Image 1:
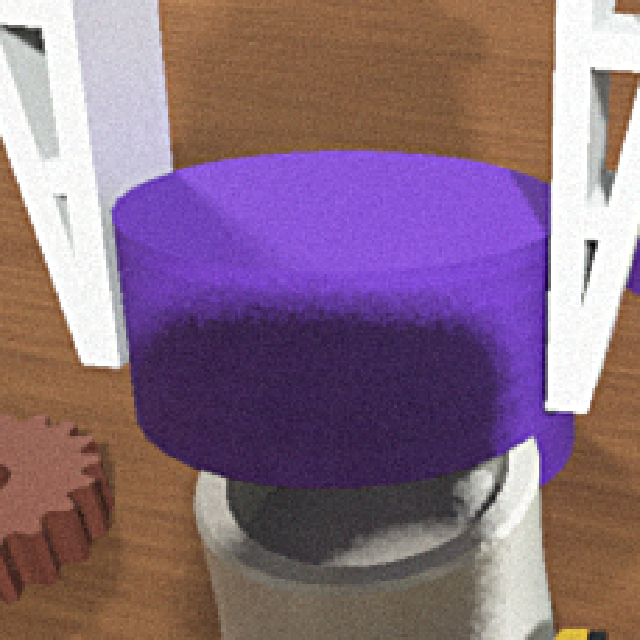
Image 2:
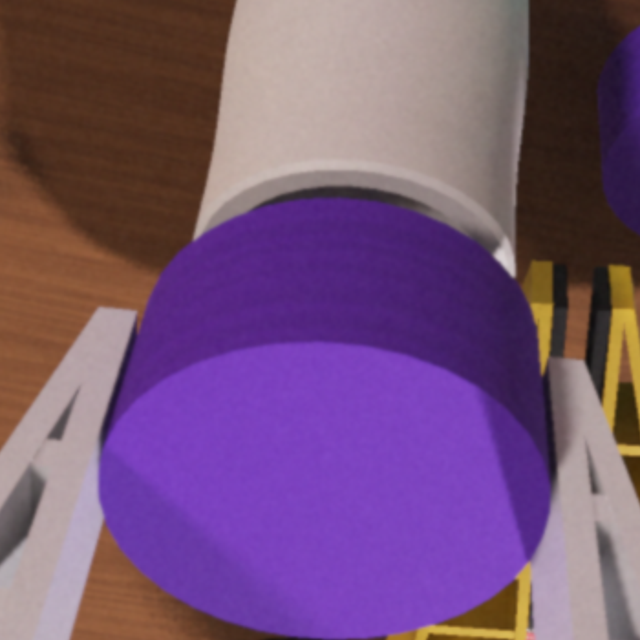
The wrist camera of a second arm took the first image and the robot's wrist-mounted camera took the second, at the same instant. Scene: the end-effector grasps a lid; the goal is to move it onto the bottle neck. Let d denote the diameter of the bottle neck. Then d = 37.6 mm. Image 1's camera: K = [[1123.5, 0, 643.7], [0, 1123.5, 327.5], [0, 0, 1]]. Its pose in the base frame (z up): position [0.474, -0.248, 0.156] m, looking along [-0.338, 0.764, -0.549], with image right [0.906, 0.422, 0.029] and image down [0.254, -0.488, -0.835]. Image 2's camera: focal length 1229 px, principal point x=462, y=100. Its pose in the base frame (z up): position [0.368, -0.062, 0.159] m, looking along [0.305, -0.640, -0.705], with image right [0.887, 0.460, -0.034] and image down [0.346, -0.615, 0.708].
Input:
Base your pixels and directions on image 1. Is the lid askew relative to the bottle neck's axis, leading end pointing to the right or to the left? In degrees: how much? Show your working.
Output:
Leading end at x=358, y=388
20 mm back along its center line: x=350, y=206
If it were straight, that would be at x=335, y=221
The difference has a component of 17.8 px to the right
At about 10.51 px/mm, that's 17.8 / 10.51 = 1.7 mm
Its rear end leans asin(1.7 / 20) = 5° that way, so its leading end points to the left
Answer: 5° left

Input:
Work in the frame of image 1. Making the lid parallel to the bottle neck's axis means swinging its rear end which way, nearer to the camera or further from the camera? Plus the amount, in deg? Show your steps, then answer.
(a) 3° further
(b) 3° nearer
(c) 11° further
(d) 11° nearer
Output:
If it were straight, the lid would be seen about 54° from end-on
It's seen about 65° from end-on
Its rear end leans 65 - 54 = 11° further from the camera, so its leading end points nearer to the camera
Answer: d

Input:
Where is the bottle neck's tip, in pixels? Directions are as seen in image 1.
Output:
x=370, y=466

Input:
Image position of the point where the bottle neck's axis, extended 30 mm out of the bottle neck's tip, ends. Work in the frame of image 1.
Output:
x=338, y=229

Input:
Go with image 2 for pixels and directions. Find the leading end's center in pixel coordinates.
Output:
x=342, y=351

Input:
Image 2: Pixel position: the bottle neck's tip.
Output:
x=353, y=272

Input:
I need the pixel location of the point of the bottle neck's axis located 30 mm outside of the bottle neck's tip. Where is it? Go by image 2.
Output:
x=324, y=516

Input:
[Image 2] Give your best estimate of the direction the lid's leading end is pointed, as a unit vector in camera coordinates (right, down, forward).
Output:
[0.00, -0.55, 0.83]

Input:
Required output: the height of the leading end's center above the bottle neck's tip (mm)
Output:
10.9

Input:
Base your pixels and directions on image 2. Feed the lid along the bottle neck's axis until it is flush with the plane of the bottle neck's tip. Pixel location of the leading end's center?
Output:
x=351, y=272

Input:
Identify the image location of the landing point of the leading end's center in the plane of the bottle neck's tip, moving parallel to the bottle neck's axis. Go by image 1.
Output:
x=368, y=466

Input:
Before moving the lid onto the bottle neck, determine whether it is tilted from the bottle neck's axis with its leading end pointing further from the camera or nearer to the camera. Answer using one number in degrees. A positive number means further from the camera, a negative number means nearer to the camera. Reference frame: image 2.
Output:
12

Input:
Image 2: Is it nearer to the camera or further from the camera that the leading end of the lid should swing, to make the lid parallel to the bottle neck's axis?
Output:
nearer
